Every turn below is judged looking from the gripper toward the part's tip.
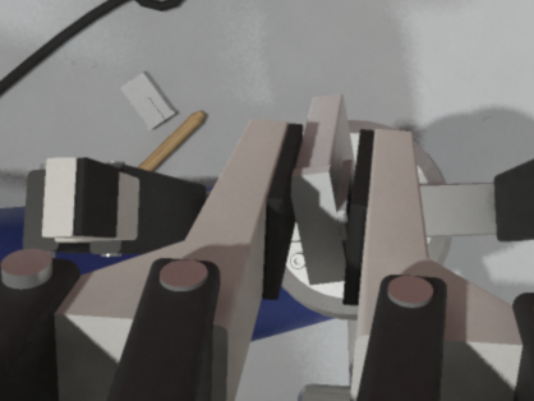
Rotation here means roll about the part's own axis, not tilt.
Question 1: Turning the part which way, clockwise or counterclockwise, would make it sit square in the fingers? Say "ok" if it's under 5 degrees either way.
Clockwise
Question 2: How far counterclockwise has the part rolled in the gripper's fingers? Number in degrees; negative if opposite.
13
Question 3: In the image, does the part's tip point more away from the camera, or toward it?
Away
